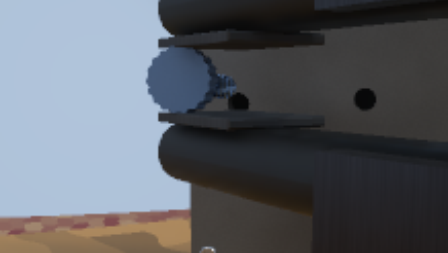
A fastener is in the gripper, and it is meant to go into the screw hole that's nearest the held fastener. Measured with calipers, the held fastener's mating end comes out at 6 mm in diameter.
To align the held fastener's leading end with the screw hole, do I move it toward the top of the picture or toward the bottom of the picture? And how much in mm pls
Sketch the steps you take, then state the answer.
Tip at [225, 87], screw hole at [238, 103]
Gap along the axis ≈ 30.0 mm
Pushed straight in, it lands at [246, 86]
Its miss has a component of 17.5 px toward the top of the picture
Scale that way ≈ 3.4 px/mm
Offset = 17.5 / 3.4 = 5.1 mm
=> down, 5.1 mm
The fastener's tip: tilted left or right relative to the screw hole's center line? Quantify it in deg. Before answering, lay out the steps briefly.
Tip at [225, 87]
30 mm back along its center line: [188, 81]
If it were straight, that would be at [196, 88]
The difference has a component of 8.3 px left
At about 4.43 px/mm, that's 8.3 / 4.43 = 1.9 mm
Its rear end leans asin(1.9 / 30) = 4° that way, so its tip points right
=> right, 4°
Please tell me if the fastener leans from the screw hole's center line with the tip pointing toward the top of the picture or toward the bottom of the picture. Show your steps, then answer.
Tip at [225, 87]
30 mm back along its center line: [188, 81]
If it were straight, that would be at [196, 88]
The difference has a component of 7.6 px toward the top of the picture
At about 4.6 px/mm, that's 7.6 / 4.6 = 1.7 mm
Its rear end leans asin(1.7 / 30) = 3° that way, so its tip points toward the bottom of the picture
=> down
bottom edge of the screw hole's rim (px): [238, 115]
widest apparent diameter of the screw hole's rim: 22 px
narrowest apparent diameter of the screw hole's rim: 21 px
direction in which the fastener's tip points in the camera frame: [0.43, 0.06, 0.90]
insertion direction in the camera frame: [0.37, 0.00, 0.93]
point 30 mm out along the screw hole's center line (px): [215, 107]
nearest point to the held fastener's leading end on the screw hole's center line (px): [215, 107]
